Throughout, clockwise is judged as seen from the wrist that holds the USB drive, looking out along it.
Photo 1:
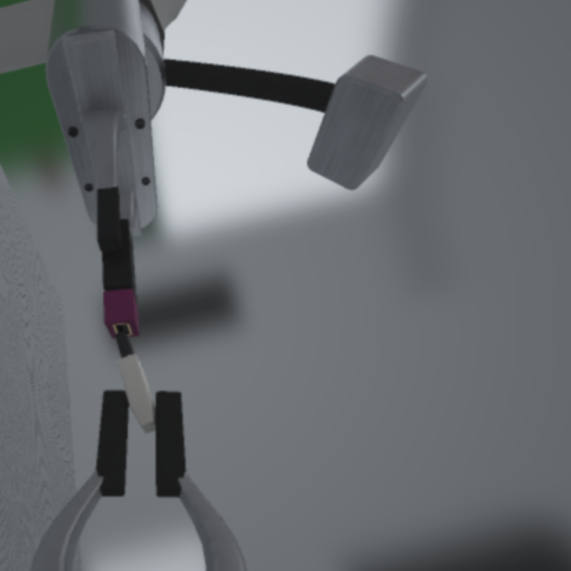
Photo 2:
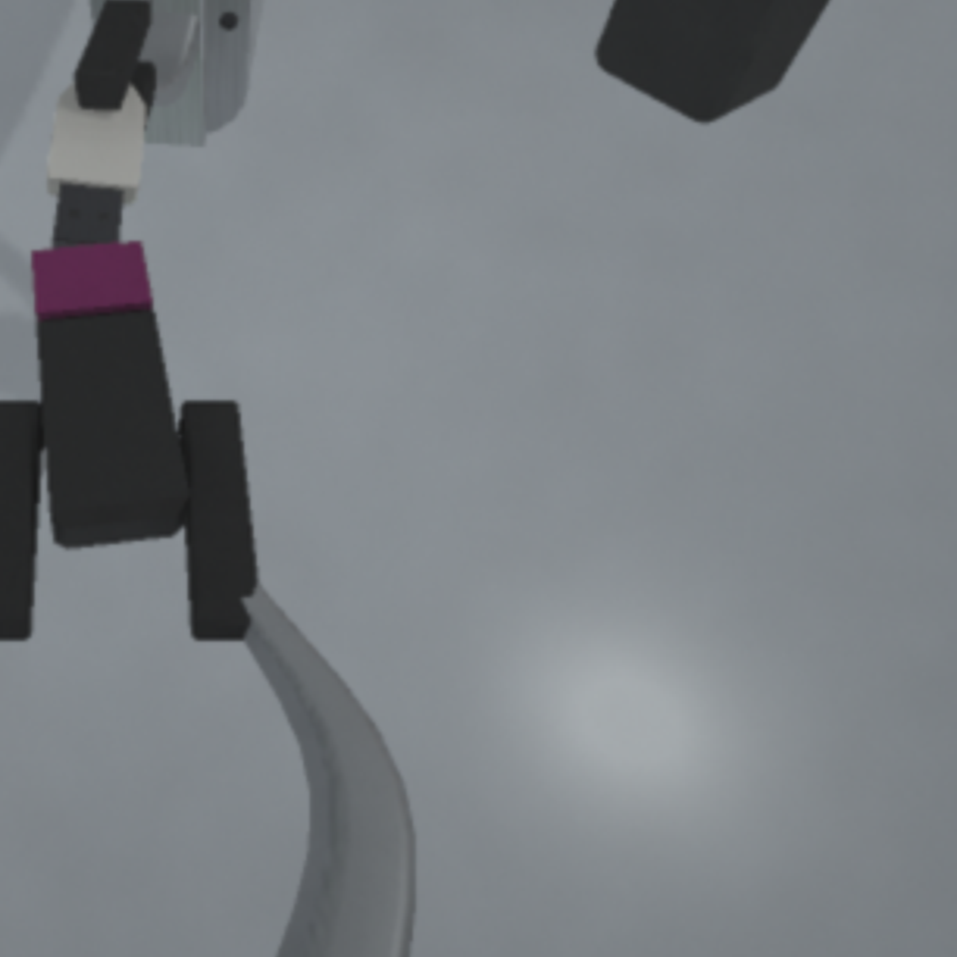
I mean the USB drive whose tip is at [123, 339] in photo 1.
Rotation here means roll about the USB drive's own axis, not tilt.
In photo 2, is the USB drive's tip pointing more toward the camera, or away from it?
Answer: Toward

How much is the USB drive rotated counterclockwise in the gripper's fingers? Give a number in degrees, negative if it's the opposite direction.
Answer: +11
